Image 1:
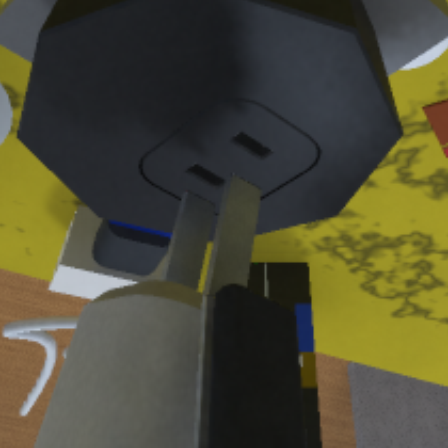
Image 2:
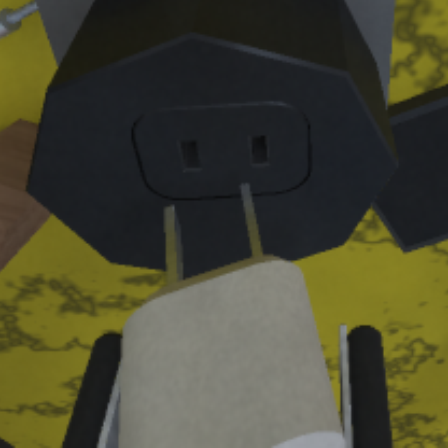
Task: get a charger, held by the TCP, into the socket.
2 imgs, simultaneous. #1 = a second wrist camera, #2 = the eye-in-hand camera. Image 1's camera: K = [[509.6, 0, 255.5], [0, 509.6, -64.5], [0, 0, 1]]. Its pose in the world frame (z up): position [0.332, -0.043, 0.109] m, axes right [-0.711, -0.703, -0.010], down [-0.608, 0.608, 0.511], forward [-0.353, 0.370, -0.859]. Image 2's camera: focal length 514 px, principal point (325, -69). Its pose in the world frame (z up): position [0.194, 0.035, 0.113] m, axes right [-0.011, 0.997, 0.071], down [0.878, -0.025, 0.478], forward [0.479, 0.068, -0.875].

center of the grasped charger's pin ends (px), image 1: (221, 189)
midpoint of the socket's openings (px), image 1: (228, 162)
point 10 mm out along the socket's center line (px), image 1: (225, 214)
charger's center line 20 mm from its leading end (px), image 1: (191, 331)
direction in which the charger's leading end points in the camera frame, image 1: [0.16, -0.64, 0.75]
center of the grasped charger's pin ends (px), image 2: (209, 204)
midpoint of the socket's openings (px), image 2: (224, 154)
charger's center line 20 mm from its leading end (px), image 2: (224, 332)
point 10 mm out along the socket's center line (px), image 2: (218, 205)
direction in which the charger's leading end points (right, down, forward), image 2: [-0.29, -0.45, 0.84]
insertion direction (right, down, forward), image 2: [-0.07, -0.48, 0.88]
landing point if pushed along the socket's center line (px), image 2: (215, 165)
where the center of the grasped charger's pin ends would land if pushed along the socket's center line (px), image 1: (224, 149)
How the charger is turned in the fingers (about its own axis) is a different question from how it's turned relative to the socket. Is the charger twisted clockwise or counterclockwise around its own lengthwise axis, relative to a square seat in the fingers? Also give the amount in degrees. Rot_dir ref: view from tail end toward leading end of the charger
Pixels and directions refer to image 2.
2° counterclockwise
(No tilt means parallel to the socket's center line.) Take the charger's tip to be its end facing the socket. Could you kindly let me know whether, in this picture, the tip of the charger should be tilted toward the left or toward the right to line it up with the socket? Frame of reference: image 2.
The tip should be tilted toward the right.
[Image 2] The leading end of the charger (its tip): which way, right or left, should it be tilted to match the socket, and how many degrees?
Right, 13°
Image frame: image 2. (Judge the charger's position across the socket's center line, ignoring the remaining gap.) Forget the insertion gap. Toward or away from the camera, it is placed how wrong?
Too far away from the camera
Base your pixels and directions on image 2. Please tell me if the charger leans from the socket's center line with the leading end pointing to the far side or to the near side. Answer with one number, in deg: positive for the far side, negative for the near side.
3
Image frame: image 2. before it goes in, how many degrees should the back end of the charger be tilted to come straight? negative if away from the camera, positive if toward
-3°
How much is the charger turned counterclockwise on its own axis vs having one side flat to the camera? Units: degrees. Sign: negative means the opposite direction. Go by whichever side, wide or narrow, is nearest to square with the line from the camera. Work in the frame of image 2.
4
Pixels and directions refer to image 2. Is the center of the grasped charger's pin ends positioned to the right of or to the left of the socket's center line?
left
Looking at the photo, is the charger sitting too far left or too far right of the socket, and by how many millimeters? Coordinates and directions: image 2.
Too far left, 1.5 mm
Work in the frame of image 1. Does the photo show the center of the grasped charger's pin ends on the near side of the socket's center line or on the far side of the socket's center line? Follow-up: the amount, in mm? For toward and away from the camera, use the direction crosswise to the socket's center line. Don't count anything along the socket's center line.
3.5 mm to the near side
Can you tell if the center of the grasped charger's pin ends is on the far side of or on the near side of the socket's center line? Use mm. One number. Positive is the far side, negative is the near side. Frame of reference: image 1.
-3.5
